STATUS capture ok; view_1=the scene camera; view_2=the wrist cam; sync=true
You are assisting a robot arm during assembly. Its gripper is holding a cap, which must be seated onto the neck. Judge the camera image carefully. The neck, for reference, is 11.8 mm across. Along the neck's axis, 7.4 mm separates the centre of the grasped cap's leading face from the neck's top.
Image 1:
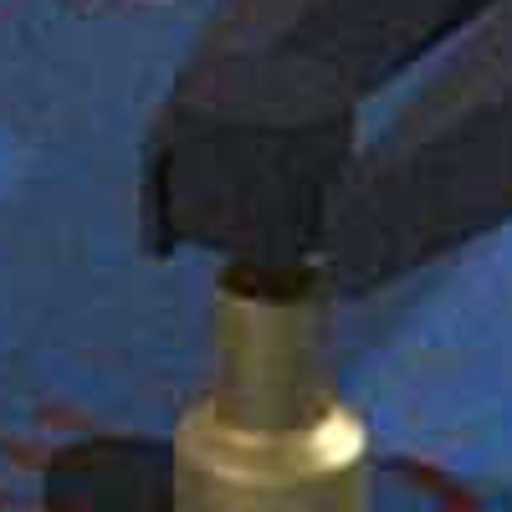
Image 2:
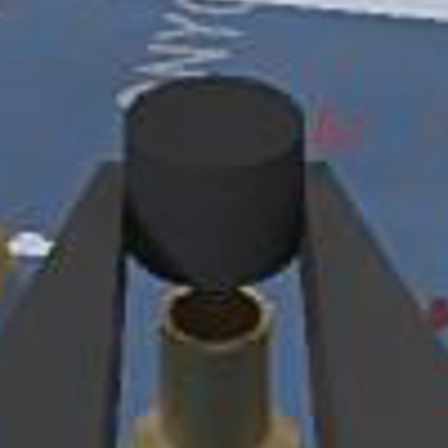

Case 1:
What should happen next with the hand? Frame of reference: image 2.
Shift the cap 2.5 mm toward the viewer. Then guide it straight on.
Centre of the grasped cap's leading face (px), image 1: (261, 220)
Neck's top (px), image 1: (270, 277)
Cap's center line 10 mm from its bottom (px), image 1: (262, 126)
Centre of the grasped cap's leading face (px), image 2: (214, 238)
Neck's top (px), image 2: (215, 313)
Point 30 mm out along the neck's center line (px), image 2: (217, 51)
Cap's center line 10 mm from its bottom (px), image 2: (213, 155)
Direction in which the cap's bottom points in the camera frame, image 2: [0.01, 0.90, 0.43]
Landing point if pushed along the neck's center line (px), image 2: (213, 298)
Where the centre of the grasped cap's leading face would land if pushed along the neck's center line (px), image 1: (261, 288)
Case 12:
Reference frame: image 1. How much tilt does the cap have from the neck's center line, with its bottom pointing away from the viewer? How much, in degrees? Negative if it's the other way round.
-1
